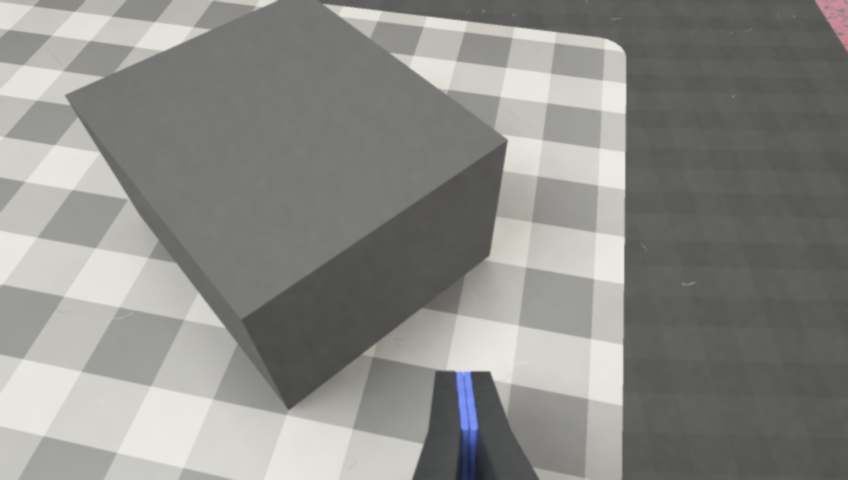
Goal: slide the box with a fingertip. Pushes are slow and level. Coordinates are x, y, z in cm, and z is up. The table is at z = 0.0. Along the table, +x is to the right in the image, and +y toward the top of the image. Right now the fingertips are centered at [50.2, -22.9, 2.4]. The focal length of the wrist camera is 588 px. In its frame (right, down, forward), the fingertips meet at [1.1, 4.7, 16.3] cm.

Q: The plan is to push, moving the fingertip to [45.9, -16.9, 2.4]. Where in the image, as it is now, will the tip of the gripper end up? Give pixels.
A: [327, 233]

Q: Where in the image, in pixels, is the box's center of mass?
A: [296, 182]

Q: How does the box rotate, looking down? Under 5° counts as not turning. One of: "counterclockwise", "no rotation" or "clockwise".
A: no rotation

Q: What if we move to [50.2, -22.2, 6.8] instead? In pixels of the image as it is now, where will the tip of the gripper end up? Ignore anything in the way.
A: [470, 308]
